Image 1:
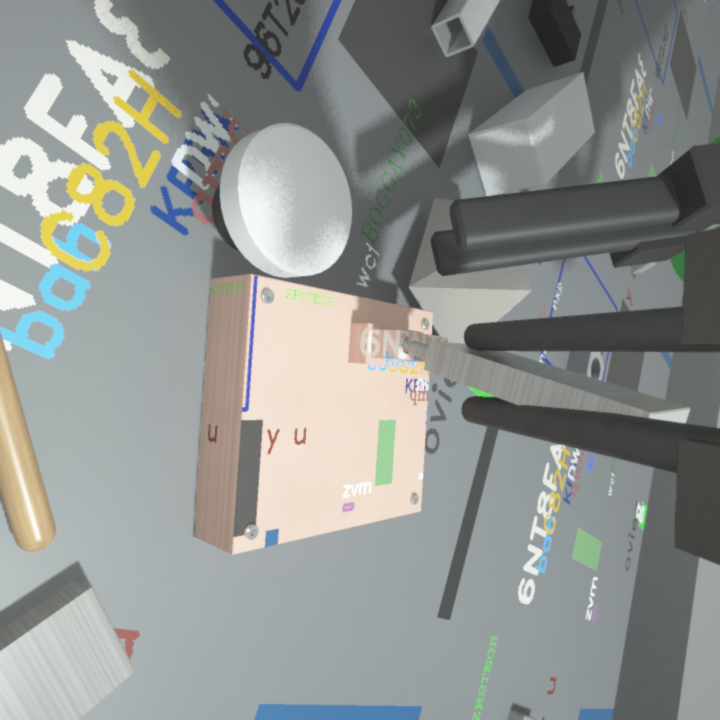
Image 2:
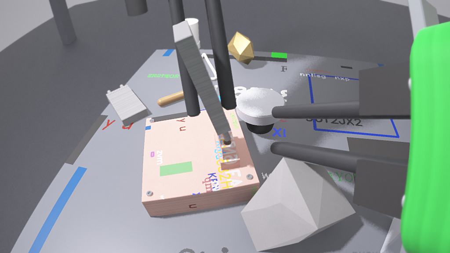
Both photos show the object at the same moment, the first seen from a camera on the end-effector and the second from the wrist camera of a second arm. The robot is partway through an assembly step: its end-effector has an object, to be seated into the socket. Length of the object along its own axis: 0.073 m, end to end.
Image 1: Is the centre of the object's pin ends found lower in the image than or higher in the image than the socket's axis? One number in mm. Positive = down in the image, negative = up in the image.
0
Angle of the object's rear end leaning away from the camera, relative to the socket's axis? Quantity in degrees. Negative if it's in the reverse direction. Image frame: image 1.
-3
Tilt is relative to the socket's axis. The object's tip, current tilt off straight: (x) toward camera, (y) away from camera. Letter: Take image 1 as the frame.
y
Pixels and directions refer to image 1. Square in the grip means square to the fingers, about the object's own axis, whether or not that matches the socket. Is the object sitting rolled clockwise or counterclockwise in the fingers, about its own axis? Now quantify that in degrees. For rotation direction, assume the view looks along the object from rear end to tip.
0 degrees
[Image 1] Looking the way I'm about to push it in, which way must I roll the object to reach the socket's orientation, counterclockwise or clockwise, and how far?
Clockwise, 3°.
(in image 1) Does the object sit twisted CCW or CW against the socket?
It sits twisted 3° CCW.
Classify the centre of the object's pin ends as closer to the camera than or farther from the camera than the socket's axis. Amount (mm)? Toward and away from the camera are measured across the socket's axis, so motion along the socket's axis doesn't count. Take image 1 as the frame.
0 mm
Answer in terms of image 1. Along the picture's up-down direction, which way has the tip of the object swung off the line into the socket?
Upward
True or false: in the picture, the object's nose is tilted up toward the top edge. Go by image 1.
True
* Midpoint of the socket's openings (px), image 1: (424, 347)
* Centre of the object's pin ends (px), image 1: (428, 347)
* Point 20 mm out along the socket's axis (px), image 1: (478, 348)
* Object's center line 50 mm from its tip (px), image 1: (573, 396)
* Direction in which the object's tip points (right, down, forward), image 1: [-0.68, -0.27, 0.69]
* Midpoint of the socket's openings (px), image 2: (225, 132)
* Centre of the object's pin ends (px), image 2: (224, 131)
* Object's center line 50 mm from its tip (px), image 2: (197, 67)
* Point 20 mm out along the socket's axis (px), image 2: (223, 109)
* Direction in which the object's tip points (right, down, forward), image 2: [0.30, 0.71, 0.64]
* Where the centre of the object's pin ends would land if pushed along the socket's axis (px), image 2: (225, 132)
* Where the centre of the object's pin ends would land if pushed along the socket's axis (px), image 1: (424, 347)
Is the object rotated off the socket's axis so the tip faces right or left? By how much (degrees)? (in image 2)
Right, 14 degrees
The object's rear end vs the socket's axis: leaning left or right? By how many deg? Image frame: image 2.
Left, 14 degrees
